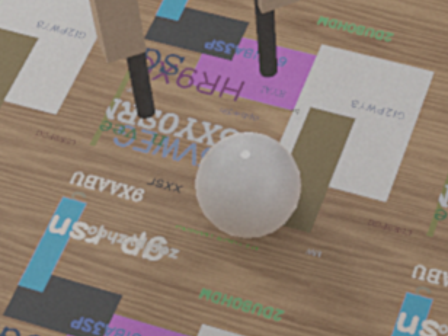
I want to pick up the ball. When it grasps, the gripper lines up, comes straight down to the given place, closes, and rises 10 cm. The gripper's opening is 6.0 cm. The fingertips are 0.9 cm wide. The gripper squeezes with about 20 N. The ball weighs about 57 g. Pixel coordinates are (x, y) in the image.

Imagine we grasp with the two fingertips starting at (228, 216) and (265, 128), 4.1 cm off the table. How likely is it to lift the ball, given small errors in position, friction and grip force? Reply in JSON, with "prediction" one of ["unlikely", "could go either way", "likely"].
{"prediction": "could go either way"}
